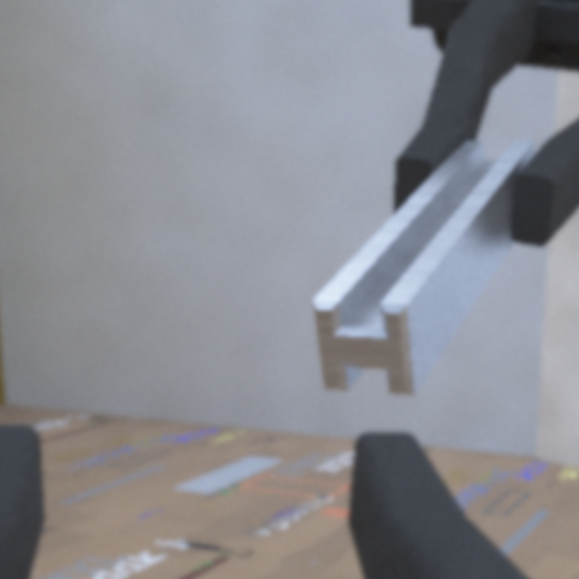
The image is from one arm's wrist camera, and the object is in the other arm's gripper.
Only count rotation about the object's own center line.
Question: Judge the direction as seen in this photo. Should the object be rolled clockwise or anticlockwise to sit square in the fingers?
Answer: clockwise

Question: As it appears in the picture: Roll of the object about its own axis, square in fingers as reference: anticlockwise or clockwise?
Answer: anticlockwise

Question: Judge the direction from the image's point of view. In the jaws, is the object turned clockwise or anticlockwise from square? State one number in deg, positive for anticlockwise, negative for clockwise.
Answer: 7

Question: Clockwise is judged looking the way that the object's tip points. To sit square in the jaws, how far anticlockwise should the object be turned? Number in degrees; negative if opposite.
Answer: 7
